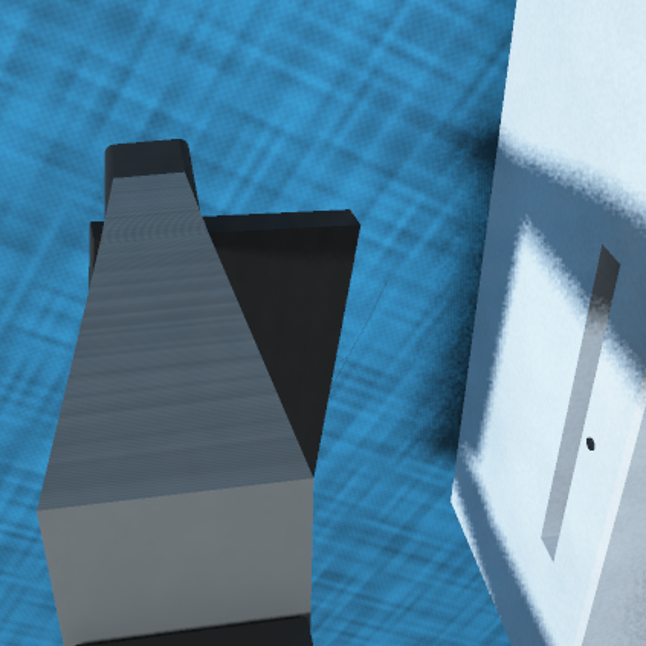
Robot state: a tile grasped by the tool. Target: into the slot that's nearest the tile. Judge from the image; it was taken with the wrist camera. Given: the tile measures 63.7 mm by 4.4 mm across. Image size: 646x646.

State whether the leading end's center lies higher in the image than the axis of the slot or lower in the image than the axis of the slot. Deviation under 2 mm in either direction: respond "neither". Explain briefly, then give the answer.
Leading end at (326, 380), slot at (575, 418)
Gap along the axis ≈ 38.7 mm
Pushed straight in, it lands at (551, 355)
Its miss has a component of 65.1 px up in the image
Scale that way ≈ 6.37 px/mm
Offset = 65.1 / 6.37 = 10.2 mm
=> higher
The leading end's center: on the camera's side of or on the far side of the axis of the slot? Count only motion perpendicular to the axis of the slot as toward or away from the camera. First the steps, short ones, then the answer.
Leading end at (326, 380), slot at (575, 418)
Gap along the axis ≈ 38.7 mm
Pushed straight in, it lands at (551, 355)
Its miss has a component of 10.5 px away from the camera
Scale that way ≈ 2.61 px/mm
Offset = 10.5 / 2.61 = 4.0 mm
=> far side
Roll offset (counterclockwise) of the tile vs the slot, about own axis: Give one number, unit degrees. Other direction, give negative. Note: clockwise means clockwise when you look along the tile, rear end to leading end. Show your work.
Across its leading end, its midline runs from (302, 513) to (356, 216)
Matched to the slot, that would run from (302, 513) to (356, 216)
So it's rolled about 0°
=> 0
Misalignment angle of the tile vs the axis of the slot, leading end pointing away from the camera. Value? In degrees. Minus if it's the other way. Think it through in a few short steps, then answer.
If it were straight, the tile would be seen about 80° from end-on
It's seen about 71° from end-on
Its rear end leans 80 - 71 = 9° towards the camera, so its leading end points away from the camera
=> 9
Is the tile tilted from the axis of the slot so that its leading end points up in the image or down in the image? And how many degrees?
0°
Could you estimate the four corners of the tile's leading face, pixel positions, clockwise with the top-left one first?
(351, 209), (361, 224), (305, 523), (298, 504)
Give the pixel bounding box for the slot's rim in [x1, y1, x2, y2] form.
[540, 243, 620, 562]
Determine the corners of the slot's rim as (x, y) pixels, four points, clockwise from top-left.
(602, 243), (620, 264), (553, 562), (540, 537)
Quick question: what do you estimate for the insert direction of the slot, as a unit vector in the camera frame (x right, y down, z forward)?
[0.99, -0.09, 0.08]
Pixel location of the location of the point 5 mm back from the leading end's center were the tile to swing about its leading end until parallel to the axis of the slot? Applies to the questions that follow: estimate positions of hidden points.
(296, 383)
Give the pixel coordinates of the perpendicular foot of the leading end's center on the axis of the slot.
(340, 445)
